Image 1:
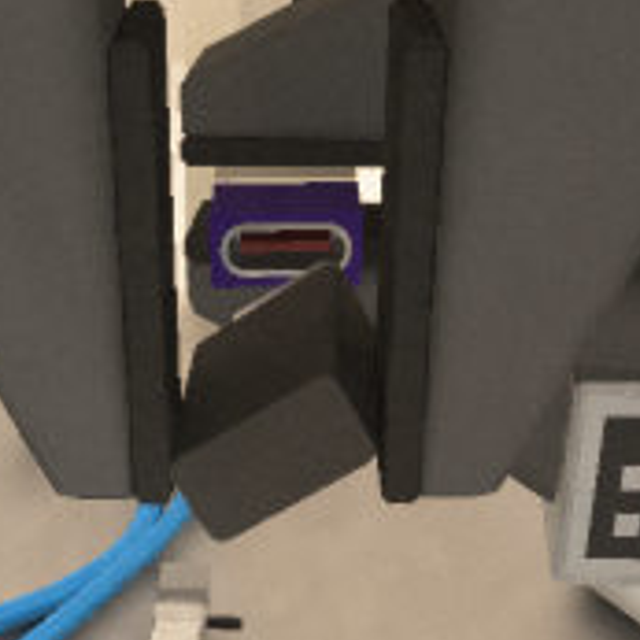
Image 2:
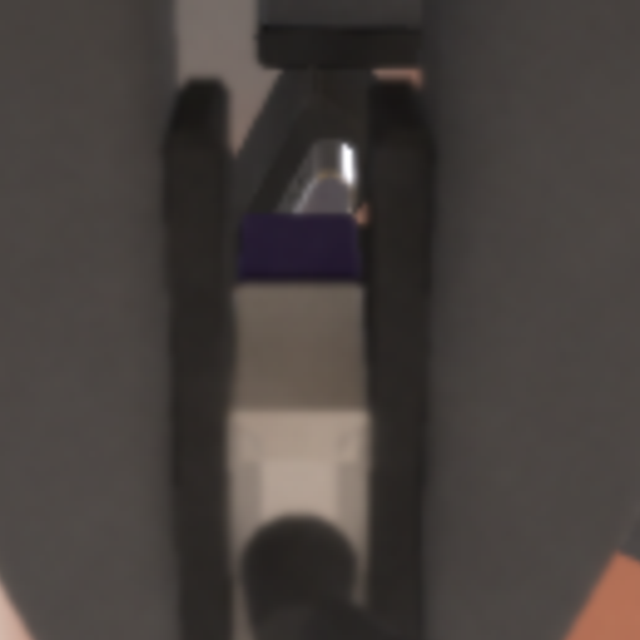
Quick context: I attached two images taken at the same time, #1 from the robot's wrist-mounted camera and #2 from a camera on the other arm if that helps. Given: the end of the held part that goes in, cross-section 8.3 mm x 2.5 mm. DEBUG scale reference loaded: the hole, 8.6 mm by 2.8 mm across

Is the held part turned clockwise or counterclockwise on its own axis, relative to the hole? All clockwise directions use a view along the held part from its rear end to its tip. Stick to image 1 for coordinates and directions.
counterclockwise
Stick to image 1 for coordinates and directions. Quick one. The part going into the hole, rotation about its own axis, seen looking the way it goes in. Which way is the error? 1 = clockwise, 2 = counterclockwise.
2
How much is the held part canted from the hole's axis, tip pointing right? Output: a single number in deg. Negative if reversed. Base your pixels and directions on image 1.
2
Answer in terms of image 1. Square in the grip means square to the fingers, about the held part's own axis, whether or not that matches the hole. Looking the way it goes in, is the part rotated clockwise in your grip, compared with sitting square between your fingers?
No
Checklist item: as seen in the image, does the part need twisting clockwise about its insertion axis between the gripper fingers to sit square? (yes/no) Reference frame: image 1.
Yes
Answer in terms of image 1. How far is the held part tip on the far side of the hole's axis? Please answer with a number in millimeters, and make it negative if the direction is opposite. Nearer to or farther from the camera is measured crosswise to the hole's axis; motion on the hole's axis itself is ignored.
0
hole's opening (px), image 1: (286, 250)
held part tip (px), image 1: (287, 303)
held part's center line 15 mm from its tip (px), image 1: (279, 387)
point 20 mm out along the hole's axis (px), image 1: (287, 346)
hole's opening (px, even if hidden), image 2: (298, 338)
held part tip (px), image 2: (300, 251)
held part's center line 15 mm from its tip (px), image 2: (300, 174)
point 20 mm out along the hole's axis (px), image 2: (299, 203)
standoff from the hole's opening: 12 mm
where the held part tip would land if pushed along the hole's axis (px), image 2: (300, 337)
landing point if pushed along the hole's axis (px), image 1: (286, 248)
